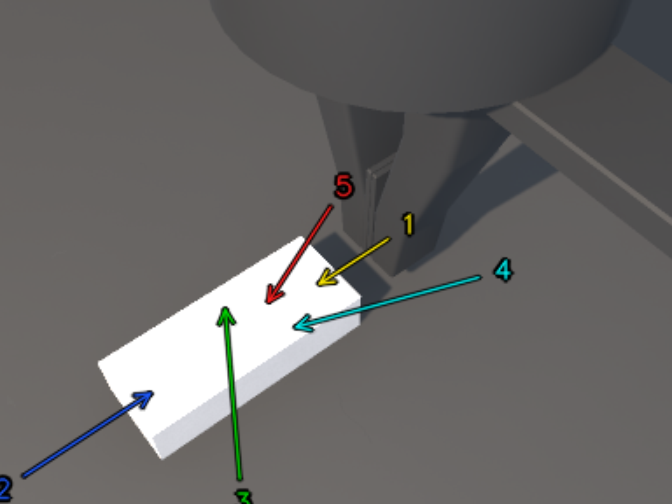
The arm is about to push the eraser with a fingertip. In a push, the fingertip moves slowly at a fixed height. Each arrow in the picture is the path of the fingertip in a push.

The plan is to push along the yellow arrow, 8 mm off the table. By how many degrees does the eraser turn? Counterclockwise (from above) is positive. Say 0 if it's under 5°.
0
